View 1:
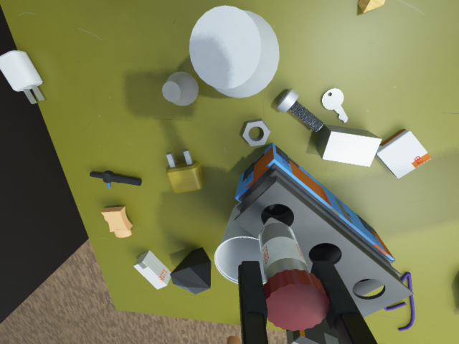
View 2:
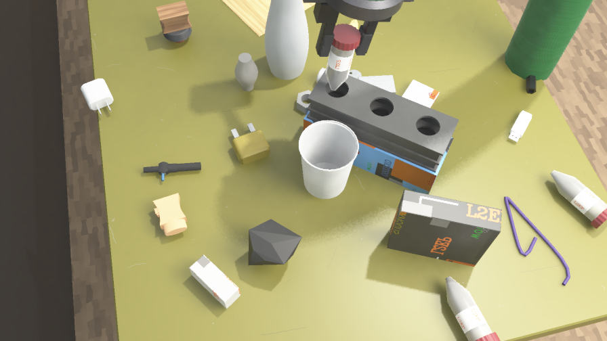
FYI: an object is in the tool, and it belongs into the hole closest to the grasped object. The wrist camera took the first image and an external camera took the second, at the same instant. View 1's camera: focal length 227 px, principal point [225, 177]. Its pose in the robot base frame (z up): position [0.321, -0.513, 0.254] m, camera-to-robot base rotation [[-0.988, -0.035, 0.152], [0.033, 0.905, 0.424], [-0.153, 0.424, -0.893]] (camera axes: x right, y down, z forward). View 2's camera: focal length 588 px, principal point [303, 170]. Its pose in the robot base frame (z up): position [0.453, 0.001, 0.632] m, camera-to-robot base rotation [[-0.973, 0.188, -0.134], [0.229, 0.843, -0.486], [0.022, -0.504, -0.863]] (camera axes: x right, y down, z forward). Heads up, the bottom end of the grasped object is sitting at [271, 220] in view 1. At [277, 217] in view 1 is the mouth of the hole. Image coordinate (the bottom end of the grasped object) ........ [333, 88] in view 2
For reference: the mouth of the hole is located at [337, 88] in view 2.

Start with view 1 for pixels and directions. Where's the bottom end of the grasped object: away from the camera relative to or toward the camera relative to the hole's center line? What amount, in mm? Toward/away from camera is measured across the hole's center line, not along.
Away, 1.2 mm
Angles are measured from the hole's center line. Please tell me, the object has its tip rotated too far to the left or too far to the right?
Too far to the left.
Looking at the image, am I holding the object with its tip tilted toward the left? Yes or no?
Yes
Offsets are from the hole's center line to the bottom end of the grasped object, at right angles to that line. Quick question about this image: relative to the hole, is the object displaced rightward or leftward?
It's displaced leftward.
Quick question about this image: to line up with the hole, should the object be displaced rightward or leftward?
It should be displaced rightward.
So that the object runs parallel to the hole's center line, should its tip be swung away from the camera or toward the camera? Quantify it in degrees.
Toward, 4.0 degrees
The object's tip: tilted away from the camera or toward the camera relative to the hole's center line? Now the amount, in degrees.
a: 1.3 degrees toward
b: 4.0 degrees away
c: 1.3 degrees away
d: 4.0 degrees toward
b
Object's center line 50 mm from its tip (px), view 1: [283, 263]
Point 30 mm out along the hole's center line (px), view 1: [279, 242]
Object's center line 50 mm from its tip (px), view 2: [340, 56]
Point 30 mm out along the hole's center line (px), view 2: [338, 71]
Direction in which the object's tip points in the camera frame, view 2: [-0.12, 0.59, 0.80]
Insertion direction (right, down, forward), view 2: [-0.02, 0.50, 0.86]
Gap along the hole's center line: 2.7 mm
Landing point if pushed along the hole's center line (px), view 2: [333, 90]
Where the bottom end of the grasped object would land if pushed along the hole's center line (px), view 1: [271, 219]
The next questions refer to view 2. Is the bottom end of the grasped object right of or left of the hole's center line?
Left
